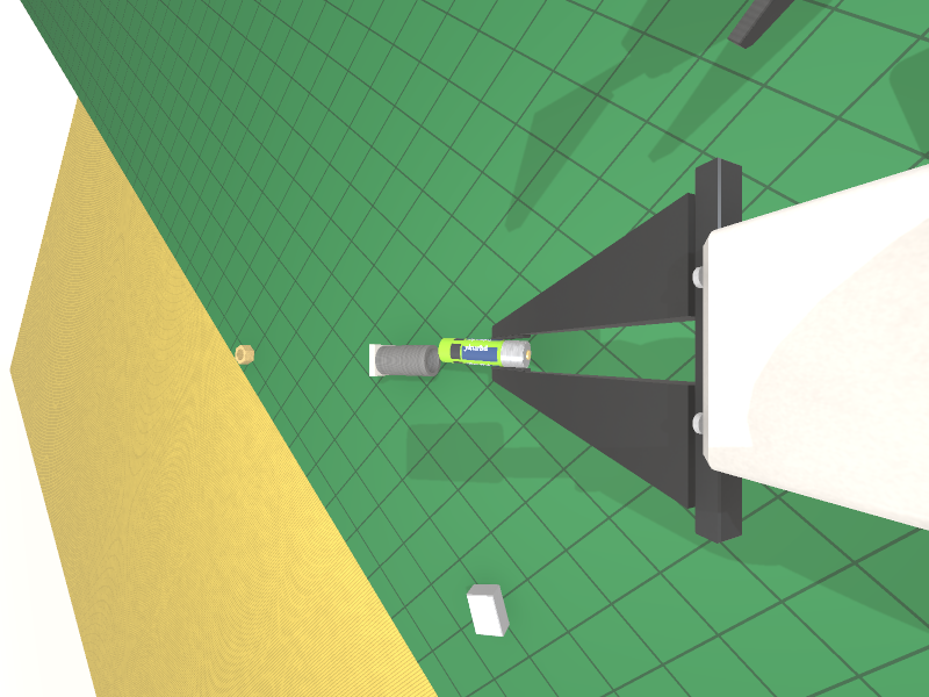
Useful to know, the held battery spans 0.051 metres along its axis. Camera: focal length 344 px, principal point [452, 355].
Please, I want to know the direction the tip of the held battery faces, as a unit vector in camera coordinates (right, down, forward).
[-0.86, -0.06, 0.50]
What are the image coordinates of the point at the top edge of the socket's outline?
[432, 348]
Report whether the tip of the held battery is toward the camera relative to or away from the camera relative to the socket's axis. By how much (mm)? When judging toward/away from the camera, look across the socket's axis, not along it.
toward, 2.7 mm
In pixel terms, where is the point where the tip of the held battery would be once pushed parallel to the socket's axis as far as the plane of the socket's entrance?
[430, 350]
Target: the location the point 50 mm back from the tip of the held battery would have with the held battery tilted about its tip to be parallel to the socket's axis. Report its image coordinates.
[527, 349]
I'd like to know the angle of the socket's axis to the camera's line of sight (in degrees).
58°
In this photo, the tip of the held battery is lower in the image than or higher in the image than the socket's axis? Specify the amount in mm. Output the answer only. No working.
higher, 6.4 mm
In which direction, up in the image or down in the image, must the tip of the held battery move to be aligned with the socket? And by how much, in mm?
down, 6.4 mm
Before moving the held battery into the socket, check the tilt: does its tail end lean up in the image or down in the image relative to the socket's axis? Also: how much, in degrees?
down, 3°
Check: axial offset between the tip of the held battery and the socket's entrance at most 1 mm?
no
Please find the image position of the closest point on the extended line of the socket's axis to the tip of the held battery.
[446, 360]
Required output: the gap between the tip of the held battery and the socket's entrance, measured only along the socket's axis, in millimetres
9.7 mm
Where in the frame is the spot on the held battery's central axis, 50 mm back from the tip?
[527, 354]
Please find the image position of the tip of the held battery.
[444, 349]
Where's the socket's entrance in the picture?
[432, 360]
